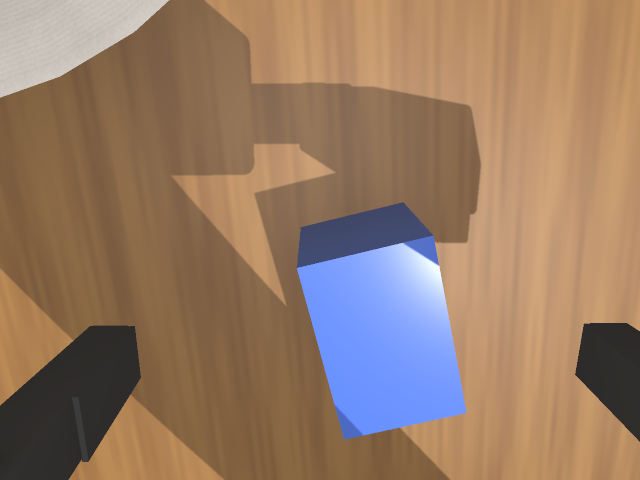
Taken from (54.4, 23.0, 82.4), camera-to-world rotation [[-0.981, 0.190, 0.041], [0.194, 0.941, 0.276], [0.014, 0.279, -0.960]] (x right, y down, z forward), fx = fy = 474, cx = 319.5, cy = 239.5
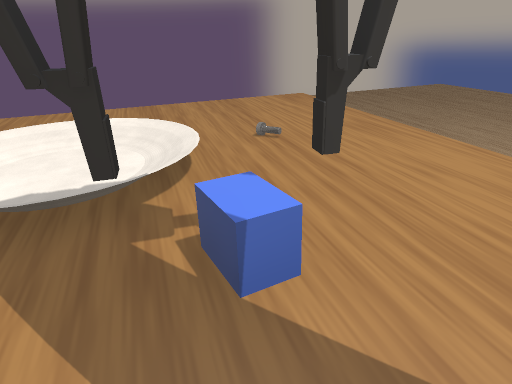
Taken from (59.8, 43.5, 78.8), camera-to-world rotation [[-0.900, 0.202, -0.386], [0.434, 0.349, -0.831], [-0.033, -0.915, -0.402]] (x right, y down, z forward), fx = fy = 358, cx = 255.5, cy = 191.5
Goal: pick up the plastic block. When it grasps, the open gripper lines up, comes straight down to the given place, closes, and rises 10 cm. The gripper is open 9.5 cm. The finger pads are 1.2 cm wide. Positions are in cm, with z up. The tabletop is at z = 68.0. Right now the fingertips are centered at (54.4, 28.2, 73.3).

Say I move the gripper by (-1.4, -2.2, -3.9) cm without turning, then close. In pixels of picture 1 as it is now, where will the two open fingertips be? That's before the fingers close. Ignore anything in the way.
(213, 203) and (552, 203)

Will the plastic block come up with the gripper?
No

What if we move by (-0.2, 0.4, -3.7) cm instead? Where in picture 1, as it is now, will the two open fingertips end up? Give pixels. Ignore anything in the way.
(195, 299) and (520, 298)

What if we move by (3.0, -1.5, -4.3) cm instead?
(75, 251) and (398, 250)
